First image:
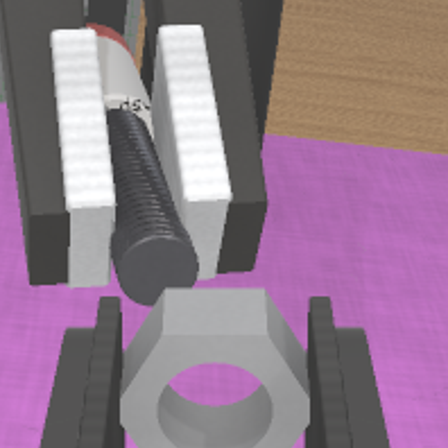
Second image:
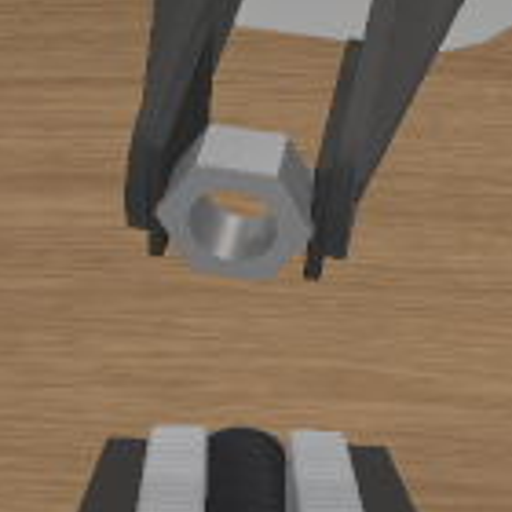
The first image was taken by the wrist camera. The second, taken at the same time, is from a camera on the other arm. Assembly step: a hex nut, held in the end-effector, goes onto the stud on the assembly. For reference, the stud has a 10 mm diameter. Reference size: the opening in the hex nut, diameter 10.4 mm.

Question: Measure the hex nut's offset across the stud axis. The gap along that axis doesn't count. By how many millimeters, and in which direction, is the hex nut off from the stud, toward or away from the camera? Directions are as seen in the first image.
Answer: 6.9 mm toward the camera
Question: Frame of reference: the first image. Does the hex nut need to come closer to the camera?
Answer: No.
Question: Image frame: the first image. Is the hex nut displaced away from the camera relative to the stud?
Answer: No
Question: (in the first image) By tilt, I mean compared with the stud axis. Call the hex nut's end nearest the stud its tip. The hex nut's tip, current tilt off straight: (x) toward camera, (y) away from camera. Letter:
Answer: y
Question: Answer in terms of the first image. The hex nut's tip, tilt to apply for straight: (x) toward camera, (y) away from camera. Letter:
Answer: x
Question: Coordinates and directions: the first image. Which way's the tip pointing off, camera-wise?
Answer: Away from the camera.
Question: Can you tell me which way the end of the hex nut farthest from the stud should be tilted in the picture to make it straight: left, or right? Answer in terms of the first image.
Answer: Right
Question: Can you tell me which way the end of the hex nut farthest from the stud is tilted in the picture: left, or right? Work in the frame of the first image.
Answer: Left
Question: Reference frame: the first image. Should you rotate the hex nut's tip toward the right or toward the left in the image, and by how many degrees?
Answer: Toward the left, 10.8°
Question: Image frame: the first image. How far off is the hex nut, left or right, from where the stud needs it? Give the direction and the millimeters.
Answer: 2.5 mm right
